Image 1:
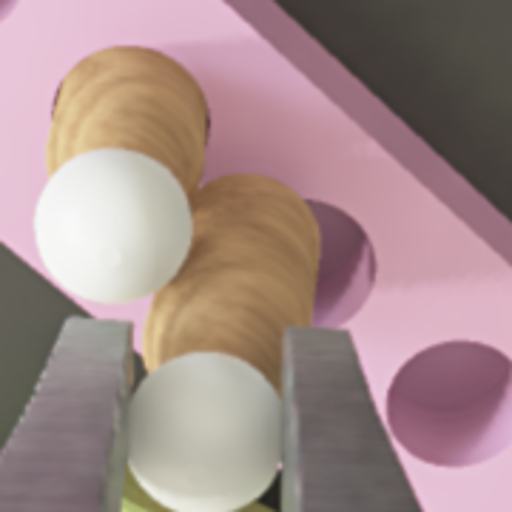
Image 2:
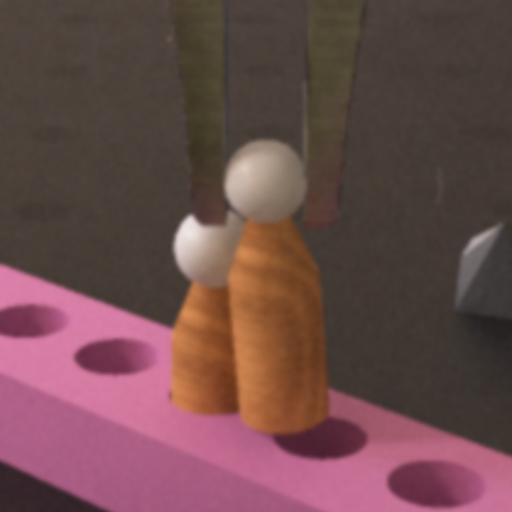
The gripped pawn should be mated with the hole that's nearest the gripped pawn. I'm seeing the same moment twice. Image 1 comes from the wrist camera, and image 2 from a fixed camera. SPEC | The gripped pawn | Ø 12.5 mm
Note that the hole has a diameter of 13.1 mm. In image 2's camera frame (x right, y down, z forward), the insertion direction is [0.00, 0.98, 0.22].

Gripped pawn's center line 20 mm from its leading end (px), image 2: (274, 281)
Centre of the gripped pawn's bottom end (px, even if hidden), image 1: (247, 240)
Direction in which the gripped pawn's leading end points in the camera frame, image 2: [0.09, 0.97, 0.22]
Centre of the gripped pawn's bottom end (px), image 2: (285, 415)
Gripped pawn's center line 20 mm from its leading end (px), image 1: (225, 342)
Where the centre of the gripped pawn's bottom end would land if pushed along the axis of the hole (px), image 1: (247, 232)
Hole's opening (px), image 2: (320, 437)
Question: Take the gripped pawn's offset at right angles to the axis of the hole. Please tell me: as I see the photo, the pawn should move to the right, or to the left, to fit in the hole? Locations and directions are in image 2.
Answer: To the right
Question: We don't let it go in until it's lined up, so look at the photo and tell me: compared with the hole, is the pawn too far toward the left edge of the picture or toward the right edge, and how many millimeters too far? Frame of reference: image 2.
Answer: Toward the left edge, 4.9 mm
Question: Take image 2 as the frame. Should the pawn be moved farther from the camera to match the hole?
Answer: No
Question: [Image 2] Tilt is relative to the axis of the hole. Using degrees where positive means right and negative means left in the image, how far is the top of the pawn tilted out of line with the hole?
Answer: -5°
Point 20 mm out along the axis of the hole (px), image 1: (307, 374)
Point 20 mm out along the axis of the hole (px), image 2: (322, 301)
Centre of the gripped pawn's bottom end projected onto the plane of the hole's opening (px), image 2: (285, 426)
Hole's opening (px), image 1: (301, 269)
